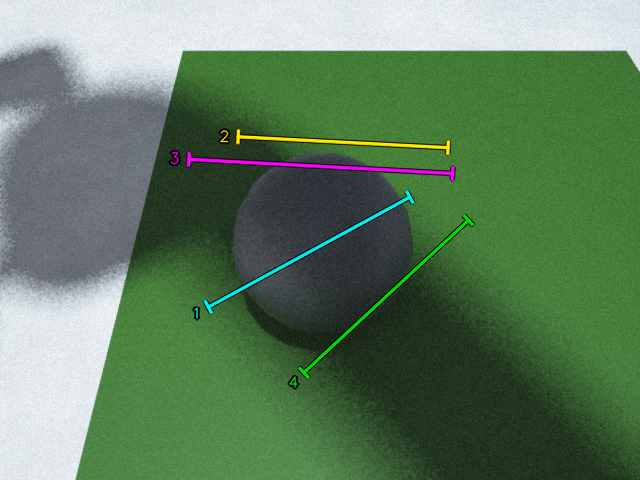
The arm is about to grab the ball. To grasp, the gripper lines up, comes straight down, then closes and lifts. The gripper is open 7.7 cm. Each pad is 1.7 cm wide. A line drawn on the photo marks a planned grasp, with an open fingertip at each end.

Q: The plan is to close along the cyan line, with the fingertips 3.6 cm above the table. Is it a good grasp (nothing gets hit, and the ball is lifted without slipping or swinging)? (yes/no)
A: yes
